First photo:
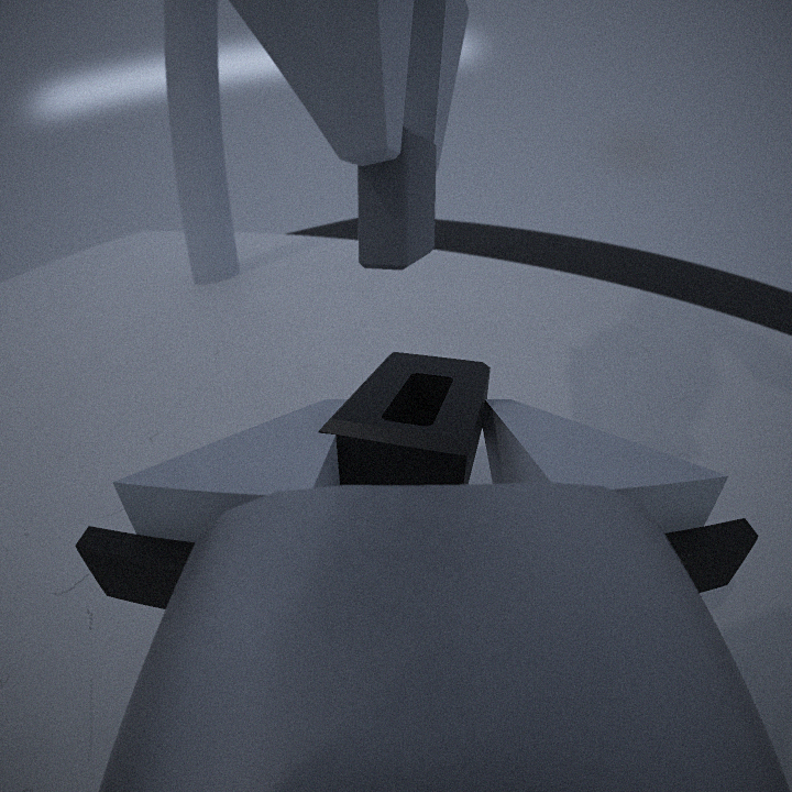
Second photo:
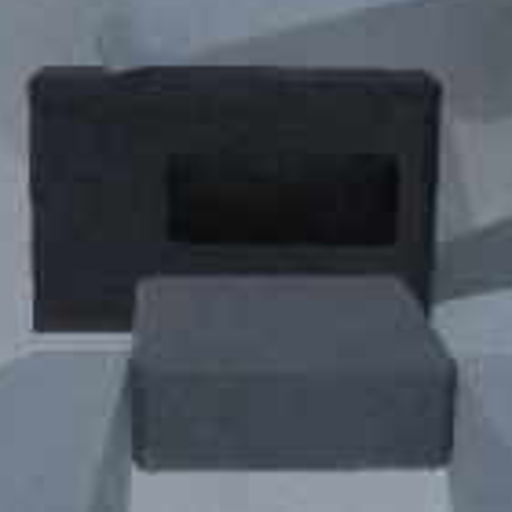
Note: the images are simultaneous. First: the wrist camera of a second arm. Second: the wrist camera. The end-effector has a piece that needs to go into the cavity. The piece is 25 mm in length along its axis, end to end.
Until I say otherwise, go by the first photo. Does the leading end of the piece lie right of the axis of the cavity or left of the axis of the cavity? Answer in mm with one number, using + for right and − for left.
-4.9
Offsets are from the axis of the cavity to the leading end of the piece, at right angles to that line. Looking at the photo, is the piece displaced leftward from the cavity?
Yes
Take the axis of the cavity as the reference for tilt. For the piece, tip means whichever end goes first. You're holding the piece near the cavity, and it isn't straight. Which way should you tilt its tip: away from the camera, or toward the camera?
toward
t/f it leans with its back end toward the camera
true
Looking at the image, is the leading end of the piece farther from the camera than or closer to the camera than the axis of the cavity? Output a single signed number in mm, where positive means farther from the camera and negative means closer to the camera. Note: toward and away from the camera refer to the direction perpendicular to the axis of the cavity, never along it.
3.3
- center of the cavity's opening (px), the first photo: (420, 396)
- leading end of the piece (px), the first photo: (400, 259)
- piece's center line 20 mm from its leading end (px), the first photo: (401, 159)
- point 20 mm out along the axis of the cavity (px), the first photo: (424, 303)
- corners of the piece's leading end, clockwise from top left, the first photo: (364, 268), (398, 251), (429, 253), (402, 270)
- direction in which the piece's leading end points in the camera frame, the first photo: [-0.01, 0.89, 0.45]
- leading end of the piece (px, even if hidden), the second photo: (271, 323)
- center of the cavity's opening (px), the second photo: (282, 199)
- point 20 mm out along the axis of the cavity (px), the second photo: (290, 241)
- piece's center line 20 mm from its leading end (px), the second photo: (290, 397)
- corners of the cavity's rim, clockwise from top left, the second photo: (165, 151), (400, 154), (396, 246), (165, 244)
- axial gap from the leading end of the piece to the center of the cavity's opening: 28.0 mm
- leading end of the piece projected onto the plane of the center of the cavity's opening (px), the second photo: (263, 249)
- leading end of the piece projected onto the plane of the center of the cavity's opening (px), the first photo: (398, 389)
